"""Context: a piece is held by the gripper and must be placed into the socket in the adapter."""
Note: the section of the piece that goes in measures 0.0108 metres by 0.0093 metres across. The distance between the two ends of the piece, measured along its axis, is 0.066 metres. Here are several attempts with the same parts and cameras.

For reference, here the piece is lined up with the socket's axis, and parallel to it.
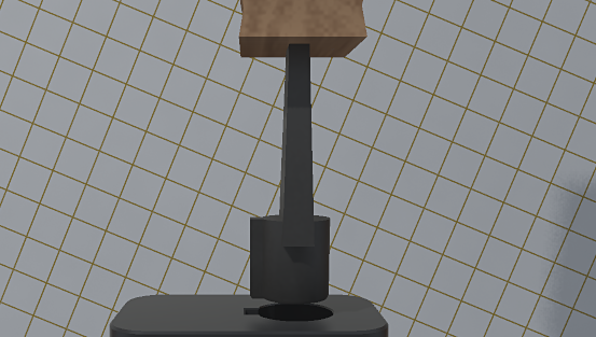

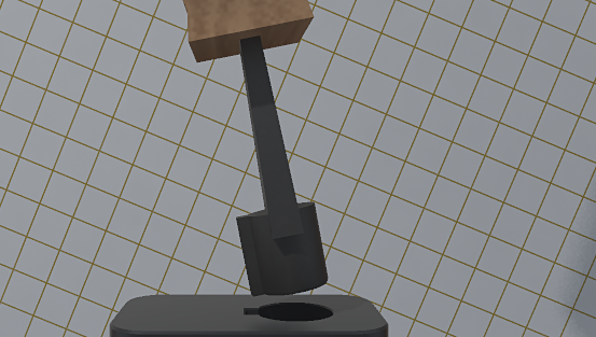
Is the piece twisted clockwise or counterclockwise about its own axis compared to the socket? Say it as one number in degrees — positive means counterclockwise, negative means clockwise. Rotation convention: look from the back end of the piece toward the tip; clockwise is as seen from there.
1
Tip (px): (295, 286)
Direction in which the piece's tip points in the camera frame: [0.19, 0.97, 0.15]

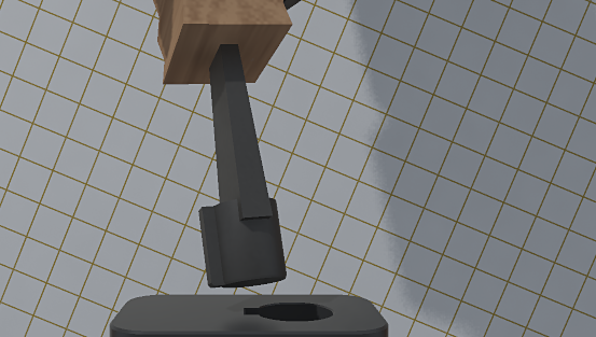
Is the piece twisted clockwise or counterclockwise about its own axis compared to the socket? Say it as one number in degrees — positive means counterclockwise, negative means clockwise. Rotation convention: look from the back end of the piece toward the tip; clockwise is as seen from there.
16
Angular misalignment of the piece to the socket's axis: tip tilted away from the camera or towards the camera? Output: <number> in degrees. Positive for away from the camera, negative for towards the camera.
-17
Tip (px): (253, 282)
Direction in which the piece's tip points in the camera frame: [0.13, 0.98, -0.14]

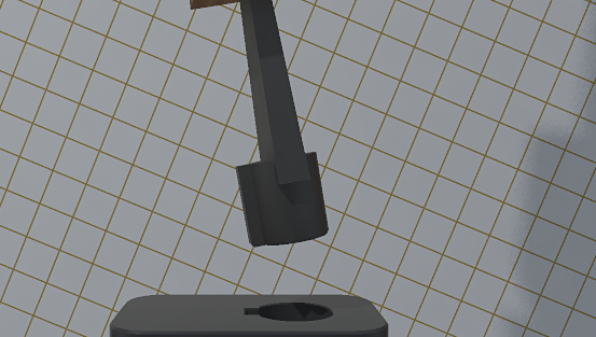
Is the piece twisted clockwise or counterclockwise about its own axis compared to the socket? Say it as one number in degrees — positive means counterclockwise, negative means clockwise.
8
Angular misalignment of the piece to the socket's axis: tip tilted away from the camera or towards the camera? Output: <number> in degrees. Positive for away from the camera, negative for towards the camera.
1
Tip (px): (295, 237)
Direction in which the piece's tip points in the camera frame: [0.18, 0.97, 0.17]
